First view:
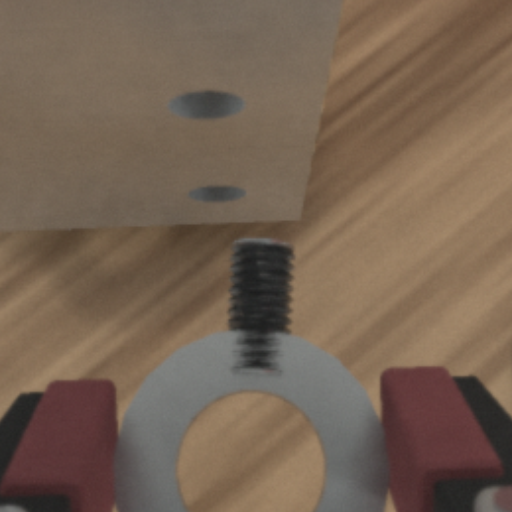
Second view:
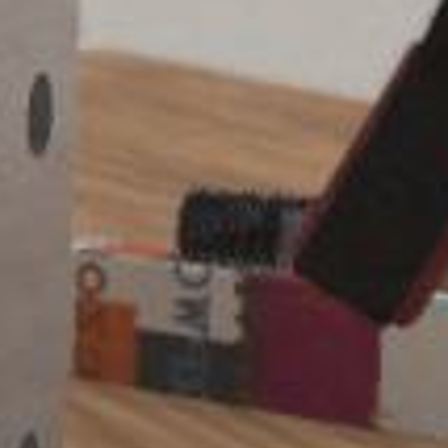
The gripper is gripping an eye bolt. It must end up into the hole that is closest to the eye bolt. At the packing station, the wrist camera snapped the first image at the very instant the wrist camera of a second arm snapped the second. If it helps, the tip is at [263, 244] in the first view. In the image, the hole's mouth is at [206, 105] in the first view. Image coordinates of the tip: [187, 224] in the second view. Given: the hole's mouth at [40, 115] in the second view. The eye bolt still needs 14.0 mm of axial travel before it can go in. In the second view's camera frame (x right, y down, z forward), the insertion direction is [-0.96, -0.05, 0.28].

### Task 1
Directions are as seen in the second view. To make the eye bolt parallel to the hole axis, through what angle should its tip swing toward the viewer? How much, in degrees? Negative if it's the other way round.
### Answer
+5
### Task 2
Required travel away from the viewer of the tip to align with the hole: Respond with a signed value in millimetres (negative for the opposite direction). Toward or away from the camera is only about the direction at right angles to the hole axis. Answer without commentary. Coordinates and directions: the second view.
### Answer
-7.2
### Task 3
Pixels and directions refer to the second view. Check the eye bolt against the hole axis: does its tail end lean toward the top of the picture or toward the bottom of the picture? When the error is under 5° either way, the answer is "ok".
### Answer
ok
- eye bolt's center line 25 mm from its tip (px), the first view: [251, 463]
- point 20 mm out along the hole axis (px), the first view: [210, 279]
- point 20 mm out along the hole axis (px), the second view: [237, 127]
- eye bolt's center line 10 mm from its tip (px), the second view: [283, 232]
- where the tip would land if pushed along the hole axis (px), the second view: [53, 214]
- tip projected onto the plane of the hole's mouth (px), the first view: [258, 135]
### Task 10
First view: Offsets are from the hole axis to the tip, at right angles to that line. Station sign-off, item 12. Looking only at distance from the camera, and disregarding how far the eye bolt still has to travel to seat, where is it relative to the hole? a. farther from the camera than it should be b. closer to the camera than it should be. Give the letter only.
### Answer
a
